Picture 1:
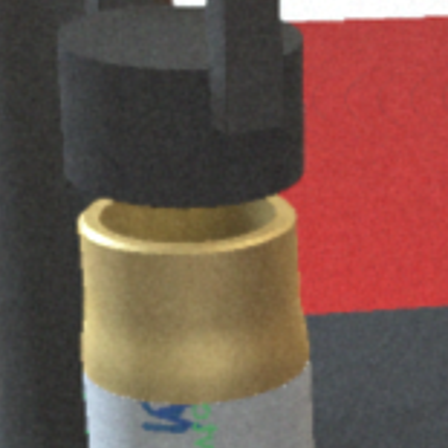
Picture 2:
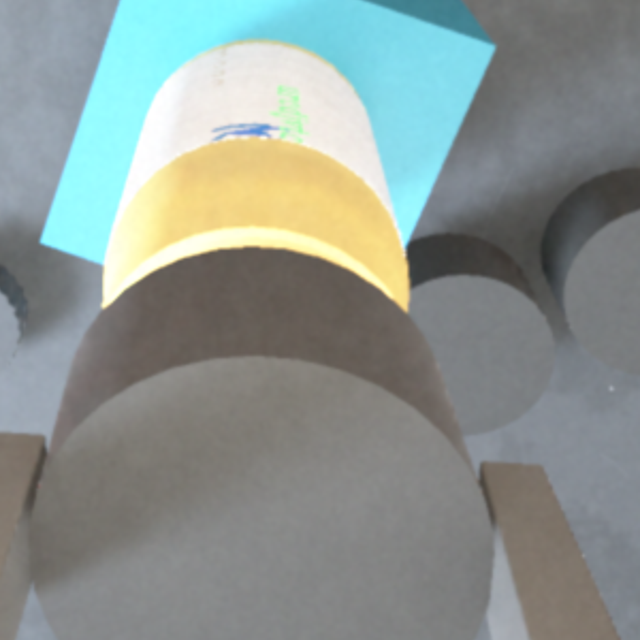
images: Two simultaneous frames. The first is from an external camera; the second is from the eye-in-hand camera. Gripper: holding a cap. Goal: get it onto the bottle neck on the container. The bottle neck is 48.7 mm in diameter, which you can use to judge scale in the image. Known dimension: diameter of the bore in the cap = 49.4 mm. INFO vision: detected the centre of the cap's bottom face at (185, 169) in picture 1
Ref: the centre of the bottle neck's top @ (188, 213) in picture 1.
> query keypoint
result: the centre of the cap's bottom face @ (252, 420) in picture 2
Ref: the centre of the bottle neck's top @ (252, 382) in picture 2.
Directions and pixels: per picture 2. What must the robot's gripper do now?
It's lined up and straight, so slide it straight on.
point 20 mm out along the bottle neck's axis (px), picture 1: (182, 128)
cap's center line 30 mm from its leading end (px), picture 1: (181, 38)
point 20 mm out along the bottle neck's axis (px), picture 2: (251, 460)
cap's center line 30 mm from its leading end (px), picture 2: (257, 559)
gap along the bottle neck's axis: 10 mm
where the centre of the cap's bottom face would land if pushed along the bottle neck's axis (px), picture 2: (253, 381)
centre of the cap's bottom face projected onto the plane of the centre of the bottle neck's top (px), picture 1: (188, 213)
